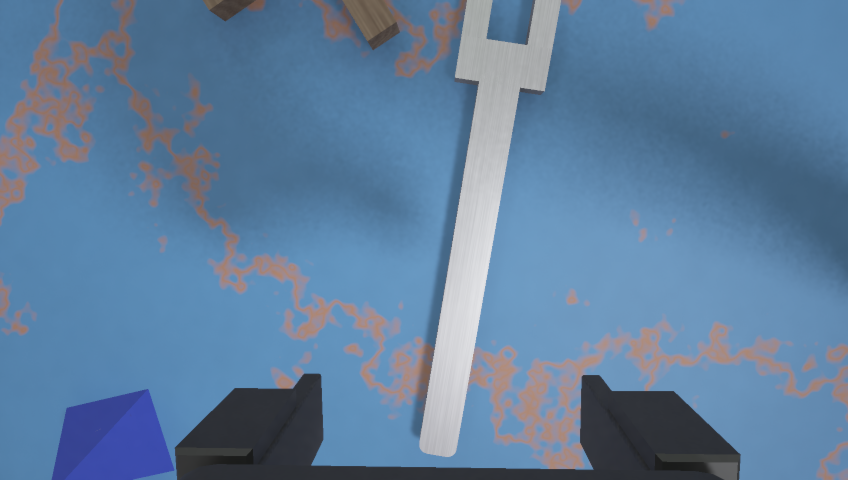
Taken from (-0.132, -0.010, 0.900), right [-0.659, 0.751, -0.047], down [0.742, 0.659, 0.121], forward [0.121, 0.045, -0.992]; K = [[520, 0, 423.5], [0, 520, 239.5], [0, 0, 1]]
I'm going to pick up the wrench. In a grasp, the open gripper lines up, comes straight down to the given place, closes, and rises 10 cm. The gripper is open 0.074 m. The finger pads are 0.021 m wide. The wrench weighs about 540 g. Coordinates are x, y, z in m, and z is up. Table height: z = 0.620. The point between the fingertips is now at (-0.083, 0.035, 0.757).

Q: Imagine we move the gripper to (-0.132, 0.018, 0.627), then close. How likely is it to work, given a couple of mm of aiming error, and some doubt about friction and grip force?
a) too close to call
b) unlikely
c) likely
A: a

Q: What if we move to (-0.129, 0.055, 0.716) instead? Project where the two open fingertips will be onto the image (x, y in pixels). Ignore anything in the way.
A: (475, 303) and (685, 303)

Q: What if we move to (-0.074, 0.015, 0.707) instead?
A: (301, 334) and (493, 334)

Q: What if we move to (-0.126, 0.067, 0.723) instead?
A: (495, 336) and (712, 337)

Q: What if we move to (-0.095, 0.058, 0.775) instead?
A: (405, 462) and (701, 466)

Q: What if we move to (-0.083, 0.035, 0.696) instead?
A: (358, 341) and (542, 341)

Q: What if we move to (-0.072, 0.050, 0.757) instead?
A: (339, 465) and (594, 469)
